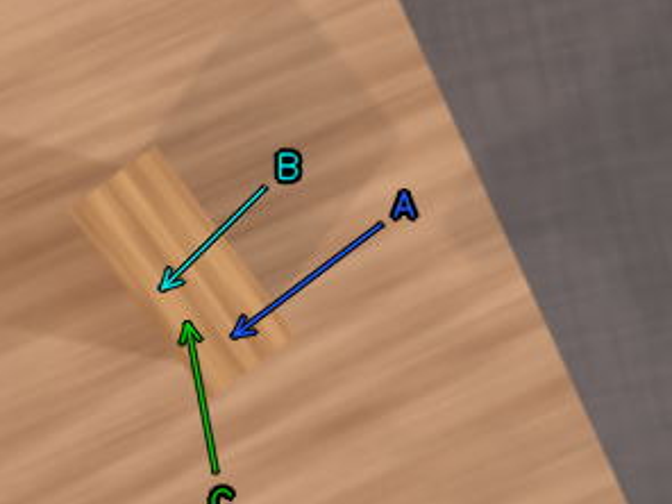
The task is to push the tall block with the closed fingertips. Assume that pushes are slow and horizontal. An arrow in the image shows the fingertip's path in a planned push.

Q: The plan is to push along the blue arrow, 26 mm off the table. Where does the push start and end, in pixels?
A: From [380, 224] to [234, 335]

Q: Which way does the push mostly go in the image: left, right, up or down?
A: left

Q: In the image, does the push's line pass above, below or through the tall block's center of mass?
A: Below it

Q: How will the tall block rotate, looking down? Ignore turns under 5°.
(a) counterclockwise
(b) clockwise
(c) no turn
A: b
